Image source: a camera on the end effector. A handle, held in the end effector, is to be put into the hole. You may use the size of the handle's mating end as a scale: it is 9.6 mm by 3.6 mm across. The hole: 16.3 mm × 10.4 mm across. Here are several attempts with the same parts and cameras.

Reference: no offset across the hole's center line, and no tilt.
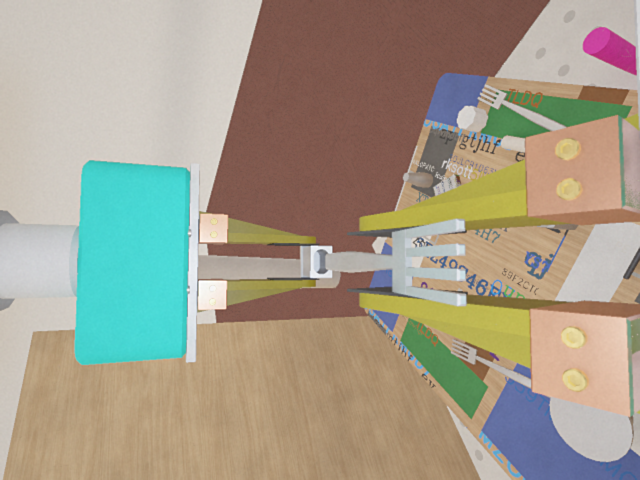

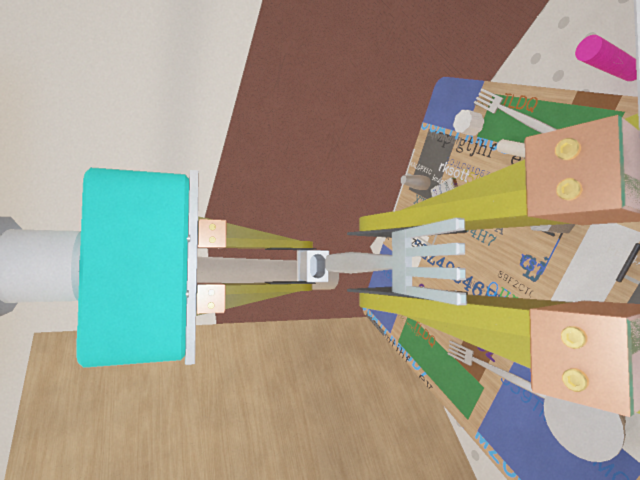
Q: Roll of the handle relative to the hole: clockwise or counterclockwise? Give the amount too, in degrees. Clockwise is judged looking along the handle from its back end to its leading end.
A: 0 deg
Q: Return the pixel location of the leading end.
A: (327,263)
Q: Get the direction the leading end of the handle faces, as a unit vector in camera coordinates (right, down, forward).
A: [-0.18, 0.06, 0.98]

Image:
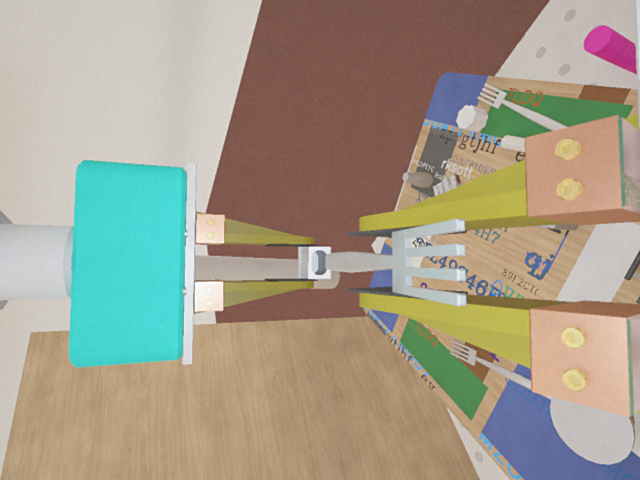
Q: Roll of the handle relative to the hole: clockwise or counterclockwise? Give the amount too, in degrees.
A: 0 deg
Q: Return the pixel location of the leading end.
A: (327,261)
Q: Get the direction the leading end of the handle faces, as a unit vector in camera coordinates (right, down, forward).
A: [-0.18, 0.05, 0.98]

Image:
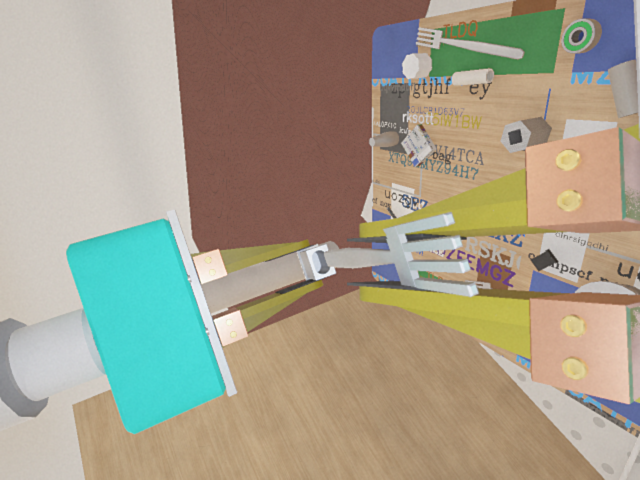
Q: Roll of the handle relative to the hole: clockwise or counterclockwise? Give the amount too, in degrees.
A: 0 deg
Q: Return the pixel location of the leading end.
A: (327,258)
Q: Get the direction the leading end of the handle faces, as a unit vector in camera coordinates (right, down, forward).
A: [-0.18, 0.05, 0.98]

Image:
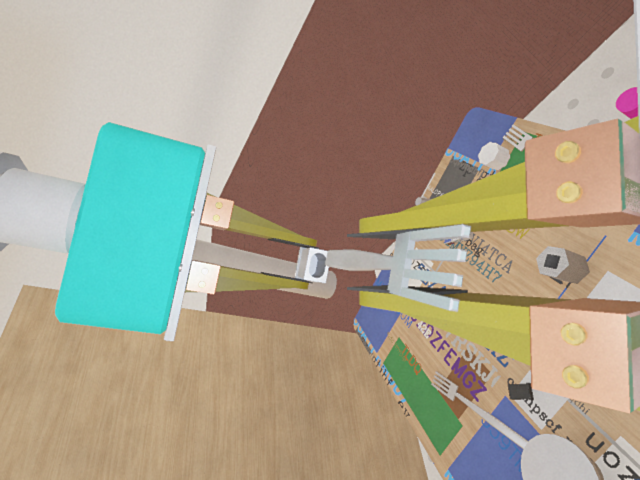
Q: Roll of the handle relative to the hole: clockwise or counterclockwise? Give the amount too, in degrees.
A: Counterclockwise, 1 deg
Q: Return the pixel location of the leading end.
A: (327,258)
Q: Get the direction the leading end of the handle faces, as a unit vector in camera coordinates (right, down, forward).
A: [-0.17, 0.03, 0.98]

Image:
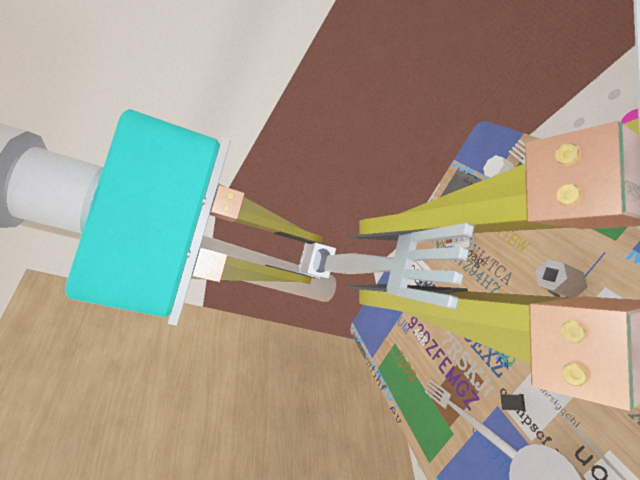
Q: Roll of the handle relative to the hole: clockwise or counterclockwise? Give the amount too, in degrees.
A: 0 deg
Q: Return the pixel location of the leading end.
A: (327,263)
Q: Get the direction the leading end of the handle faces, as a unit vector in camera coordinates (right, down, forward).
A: [-0.18, 0.05, 0.98]

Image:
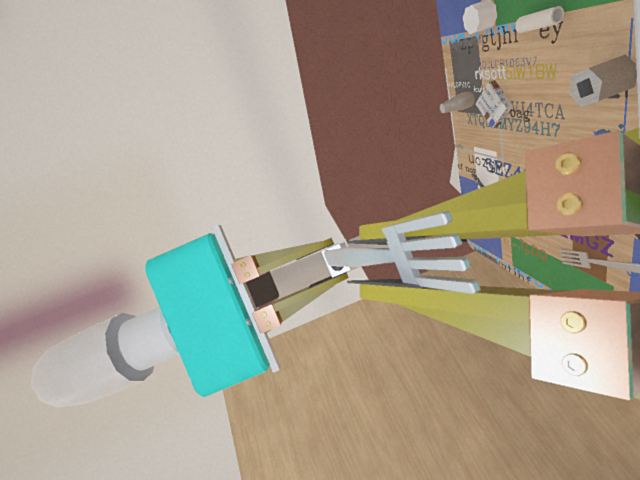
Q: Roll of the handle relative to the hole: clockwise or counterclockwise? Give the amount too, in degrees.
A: Clockwise, 1 deg
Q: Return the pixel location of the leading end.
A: (327,258)
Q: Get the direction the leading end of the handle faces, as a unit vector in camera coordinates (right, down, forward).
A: [-0.18, 0.05, 0.98]
